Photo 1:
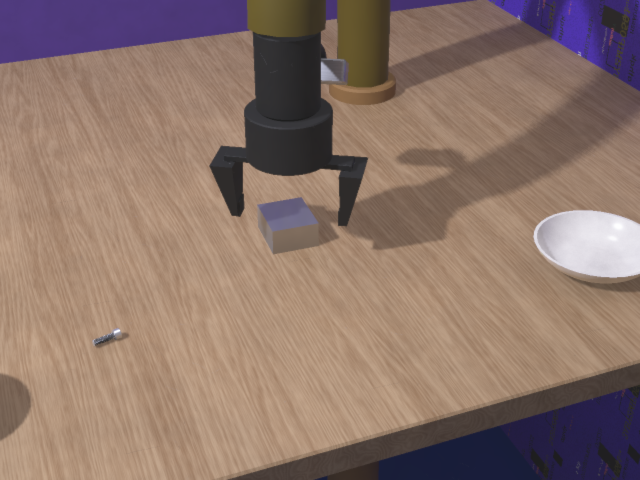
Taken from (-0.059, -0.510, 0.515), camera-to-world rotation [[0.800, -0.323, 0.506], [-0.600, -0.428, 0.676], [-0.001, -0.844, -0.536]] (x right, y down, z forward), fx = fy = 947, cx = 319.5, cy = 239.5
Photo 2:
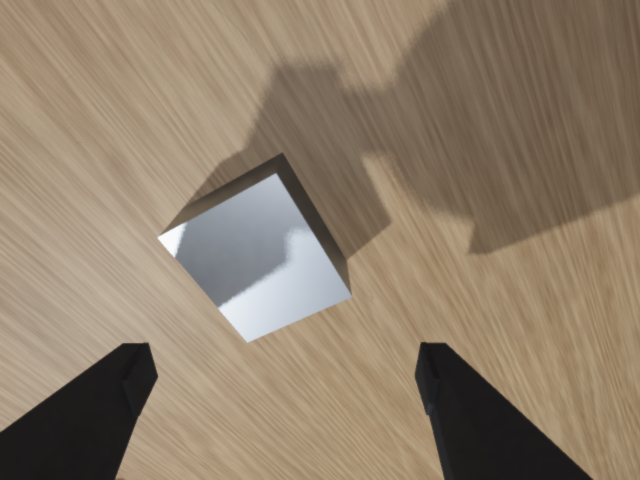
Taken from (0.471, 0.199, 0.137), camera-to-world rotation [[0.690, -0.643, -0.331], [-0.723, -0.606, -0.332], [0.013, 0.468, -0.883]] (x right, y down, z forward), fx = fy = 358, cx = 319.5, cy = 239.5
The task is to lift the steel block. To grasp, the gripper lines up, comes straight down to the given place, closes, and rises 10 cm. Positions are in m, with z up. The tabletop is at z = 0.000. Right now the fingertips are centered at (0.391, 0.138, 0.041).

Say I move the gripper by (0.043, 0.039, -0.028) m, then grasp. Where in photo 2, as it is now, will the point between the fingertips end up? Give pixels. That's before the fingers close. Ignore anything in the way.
(288, 180)

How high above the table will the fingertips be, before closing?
0.014 m

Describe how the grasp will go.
It slips out as the fingers close.
